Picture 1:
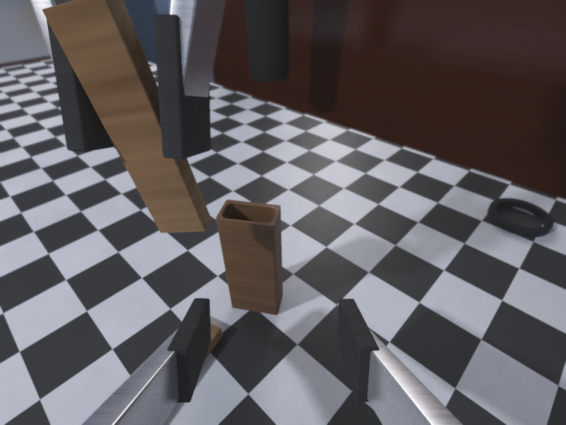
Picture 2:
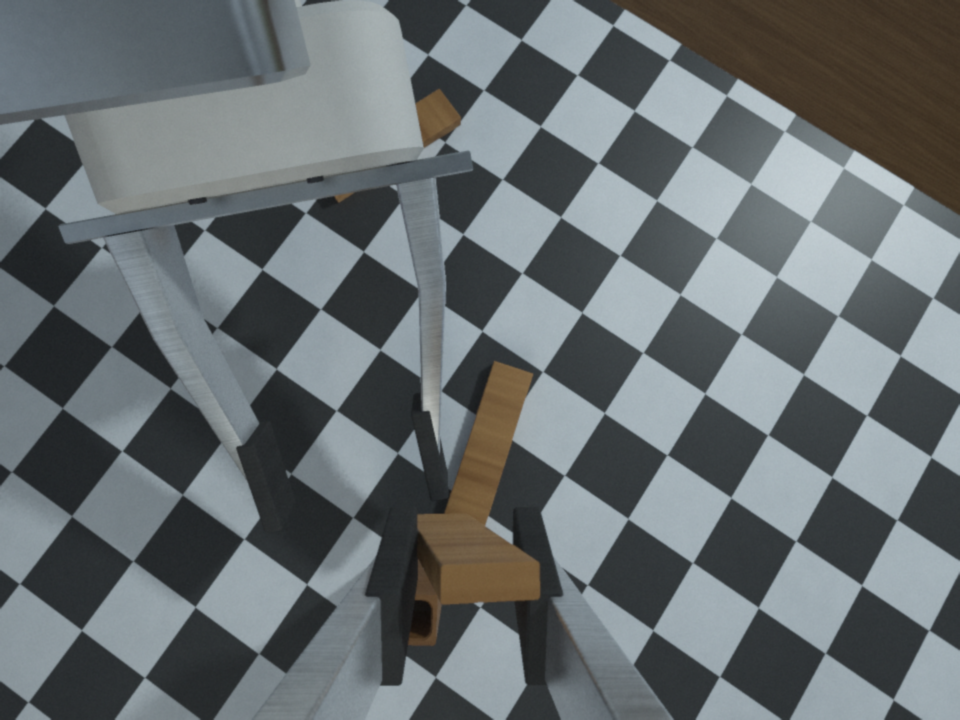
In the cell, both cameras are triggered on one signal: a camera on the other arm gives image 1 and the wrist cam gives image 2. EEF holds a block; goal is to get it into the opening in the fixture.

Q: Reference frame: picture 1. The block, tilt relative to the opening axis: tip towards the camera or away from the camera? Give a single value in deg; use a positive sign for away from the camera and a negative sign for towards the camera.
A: -5

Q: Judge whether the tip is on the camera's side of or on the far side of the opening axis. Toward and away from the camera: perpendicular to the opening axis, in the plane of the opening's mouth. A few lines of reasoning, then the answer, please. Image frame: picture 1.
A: Picture 1: tip at (186, 226), opening at (248, 212)
Picture 2: tip at (437, 525), opening at (394, 619)
Let g be the gap along the axis, d the offset away from picture 1's camera, and s the offset to the right in picture 1
s ≈ -25.7 mm
In picture 1 it looks -2.9 mm out along the axis: 0.8 g + 0.6 d + 0.06 s = -2.9
In picture 2 it looks 1.3 mm across the axis (right is positive): 0.73 d - 0.69 s = 1.3
Solving: g = 15.2 mm, d = -22.5 mm
=> camera's side

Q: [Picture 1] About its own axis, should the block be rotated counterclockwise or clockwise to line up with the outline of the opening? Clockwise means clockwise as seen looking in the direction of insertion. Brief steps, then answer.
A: Across its tip, its midline runs from (164, 227) to (209, 225)
Matched to the opening, that would run from (164, 226) to (208, 225)
So it's rolled about 2° counterclockwise
=> clockwise

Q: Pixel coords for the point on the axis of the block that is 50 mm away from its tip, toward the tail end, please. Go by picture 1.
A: (120, 86)

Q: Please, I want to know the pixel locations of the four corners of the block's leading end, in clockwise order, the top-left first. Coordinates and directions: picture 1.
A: (168, 221), (212, 219), (205, 231), (159, 233)

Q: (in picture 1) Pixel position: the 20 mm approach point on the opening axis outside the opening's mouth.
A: (245, 174)

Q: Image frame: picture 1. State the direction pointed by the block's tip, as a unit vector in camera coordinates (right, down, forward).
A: [0.20, 0.80, 0.57]

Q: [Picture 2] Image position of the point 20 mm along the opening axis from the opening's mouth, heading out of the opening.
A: (385, 640)

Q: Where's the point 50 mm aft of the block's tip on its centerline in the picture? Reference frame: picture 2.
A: (469, 559)

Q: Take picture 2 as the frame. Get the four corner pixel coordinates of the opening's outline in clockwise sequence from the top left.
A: (358, 598), (431, 600), (430, 639), (356, 637)

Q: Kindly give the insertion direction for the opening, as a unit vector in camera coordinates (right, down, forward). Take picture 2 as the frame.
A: [-0.02, 0.15, 0.99]

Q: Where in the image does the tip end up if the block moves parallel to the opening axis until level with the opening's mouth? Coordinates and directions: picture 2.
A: (440, 518)

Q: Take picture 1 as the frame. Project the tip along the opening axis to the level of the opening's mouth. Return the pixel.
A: (193, 256)

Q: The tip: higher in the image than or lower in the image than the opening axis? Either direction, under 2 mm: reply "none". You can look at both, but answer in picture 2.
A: higher

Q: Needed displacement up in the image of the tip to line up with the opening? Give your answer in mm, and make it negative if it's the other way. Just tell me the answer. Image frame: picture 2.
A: -31.0
